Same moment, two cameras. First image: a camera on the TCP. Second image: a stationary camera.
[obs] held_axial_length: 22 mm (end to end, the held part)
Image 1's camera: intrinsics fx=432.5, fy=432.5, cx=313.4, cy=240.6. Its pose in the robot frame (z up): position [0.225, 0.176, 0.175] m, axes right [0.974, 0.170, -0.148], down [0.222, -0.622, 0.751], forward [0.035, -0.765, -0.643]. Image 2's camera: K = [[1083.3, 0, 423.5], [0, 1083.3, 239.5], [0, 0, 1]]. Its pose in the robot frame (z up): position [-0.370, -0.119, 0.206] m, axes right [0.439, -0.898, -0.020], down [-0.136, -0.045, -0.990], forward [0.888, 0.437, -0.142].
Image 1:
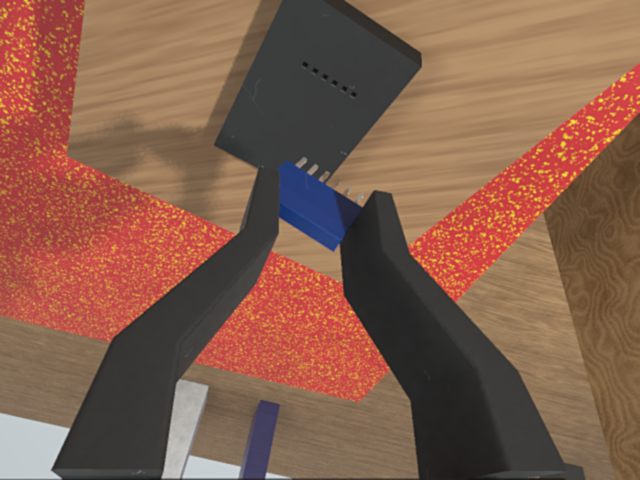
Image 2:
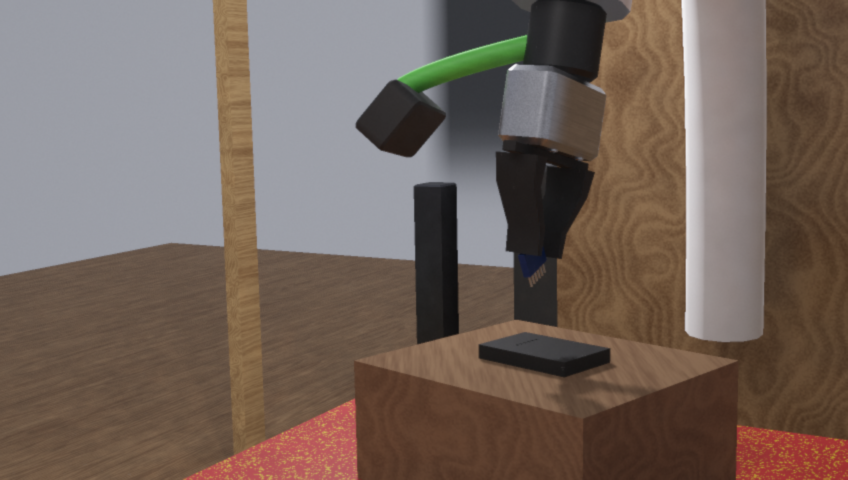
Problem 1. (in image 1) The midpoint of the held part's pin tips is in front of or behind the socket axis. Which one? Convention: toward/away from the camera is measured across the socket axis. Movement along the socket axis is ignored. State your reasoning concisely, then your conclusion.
Image 1: leading end at (333, 177), socket at (329, 80)
Image 2: leading end at (538, 279), socket at (527, 342)
Let g be the gap along the axis, d the offset away from image 1's camera, and s the offset to the right in image 1
s ≈ 6.5 mm
In image 1 it looks 22.6 mm out along the axis: 0.49 g + 0.87 d - 0.04 s = 22.6
In image 2 it looks 37.2 mm out along the axis: 0.97 g - 0.08 d + 0.22 s = 37.2
Solving: g = 37.3 mm, d = 5.3 mm
So: behind
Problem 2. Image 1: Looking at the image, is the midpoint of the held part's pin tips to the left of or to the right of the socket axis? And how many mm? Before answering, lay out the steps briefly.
Leading end at (333, 177), socket at (329, 80)
Gap along the axis ≈ 37.2 mm
Pushed straight in, it lands at (347, 99)
Its miss has a component of 20.9 px to the right
Scale that way ≈ 3.22 px/mm
Offset = 20.9 / 3.22 = 6.5 mm
So: right, 6.5 mm
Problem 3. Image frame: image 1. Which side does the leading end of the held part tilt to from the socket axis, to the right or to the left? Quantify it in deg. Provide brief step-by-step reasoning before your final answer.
Leading end at (333, 177)
20 mm back along its center line: (298, 216)
If it were straight, that would be at (322, 233)
The difference has a component of 27.1 px to the left
At about 4.37 px/mm, that's 27.1 / 4.37 = 6.2 mm
Its back end leans asin(6.2 / 20) = 18° that way, so its leading end points to the right
So: right, 18°
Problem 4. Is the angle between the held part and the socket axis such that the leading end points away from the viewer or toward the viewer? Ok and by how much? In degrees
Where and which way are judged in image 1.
away, 9°
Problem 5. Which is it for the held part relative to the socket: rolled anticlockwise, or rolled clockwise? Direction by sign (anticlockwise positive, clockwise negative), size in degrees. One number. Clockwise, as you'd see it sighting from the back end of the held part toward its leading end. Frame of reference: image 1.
11
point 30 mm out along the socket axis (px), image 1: (315, 139)
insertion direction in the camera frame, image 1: [0.15, -0.75, 0.64]
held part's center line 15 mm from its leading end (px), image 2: (532, 257)
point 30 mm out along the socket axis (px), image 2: (526, 292)
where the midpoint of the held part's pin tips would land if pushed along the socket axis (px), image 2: (538, 340)
